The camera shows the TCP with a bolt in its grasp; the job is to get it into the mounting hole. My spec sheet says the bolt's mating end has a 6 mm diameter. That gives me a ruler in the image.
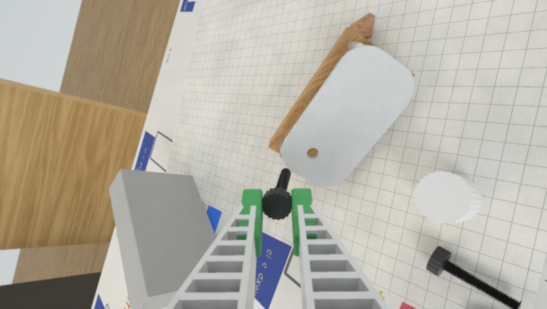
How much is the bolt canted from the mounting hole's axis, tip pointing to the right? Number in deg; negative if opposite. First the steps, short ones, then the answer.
Tip at (285, 172)
30 mm back along its center line: (278, 198)
If it were straight, that would be at (287, 200)
The difference has a component of 8.3 px to the left
At about 2.07 px/mm, that's 8.3 / 2.07 = 4.0 mm
Its rear end leans asin(4.0 / 30) = 8° that way, so its tip points to the right
Answer: 8
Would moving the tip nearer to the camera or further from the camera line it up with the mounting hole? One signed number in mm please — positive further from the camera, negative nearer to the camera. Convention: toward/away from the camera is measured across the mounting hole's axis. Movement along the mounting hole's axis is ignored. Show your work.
Tip at (285, 172), mounting hole at (312, 153)
Gap along the axis ≈ 14.6 mm
Pushed straight in, it lands at (285, 161)
Its miss has a component of 4.1 px further from the camera
Scale that way ≈ 1.48 px/mm
Offset = 4.1 / 1.48 = 2.8 mm
Answer: -2.8
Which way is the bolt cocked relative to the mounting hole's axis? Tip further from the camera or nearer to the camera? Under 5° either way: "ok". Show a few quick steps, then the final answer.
Tip at (285, 172)
30 mm back along its center line: (278, 198)
If it were straight, that would be at (287, 200)
The difference has a component of 3.1 px nearer to the camera
At about 1.78 px/mm, that's 3.1 / 1.78 = 1.7 mm
Its rear end leans asin(1.7 / 30) = 3° that way, so its tip points further from the camera
Answer: ok
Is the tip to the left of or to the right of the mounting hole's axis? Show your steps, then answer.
Tip at (285, 172), mounting hole at (312, 153)
Gap along the axis ≈ 14.6 mm
Pushed straight in, it lands at (285, 161)
Its miss has a component of 28.3 px to the left
Scale that way ≈ 1.64 px/mm
Offset = 28.3 / 1.64 = 17.3 mm
Answer: left
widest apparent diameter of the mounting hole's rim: 12 px
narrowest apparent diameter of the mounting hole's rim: 11 px
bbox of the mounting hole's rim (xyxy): [306, 148, 318, 158]
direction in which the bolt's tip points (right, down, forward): [0.16, -0.37, 0.92]
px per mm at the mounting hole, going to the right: 1.7
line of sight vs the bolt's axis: 26°
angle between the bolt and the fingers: 15°
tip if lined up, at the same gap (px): (315, 163)
